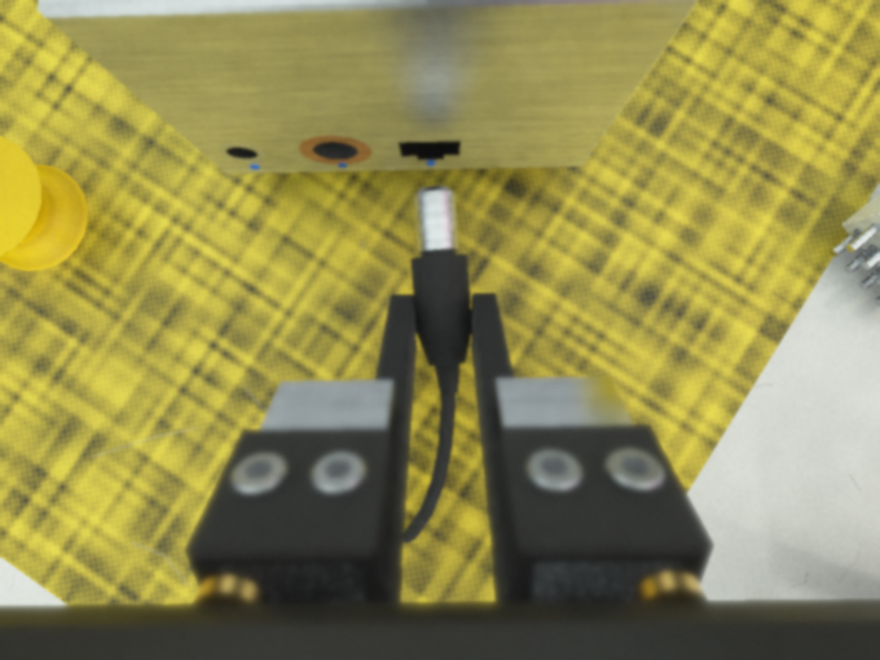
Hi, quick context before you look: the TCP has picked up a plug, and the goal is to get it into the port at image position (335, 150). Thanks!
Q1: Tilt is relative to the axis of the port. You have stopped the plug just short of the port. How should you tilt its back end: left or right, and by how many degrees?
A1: Left, 3.9°
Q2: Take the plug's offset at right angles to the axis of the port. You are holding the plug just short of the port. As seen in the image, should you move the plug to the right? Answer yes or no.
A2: No
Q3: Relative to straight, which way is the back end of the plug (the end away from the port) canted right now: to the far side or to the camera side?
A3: Far side
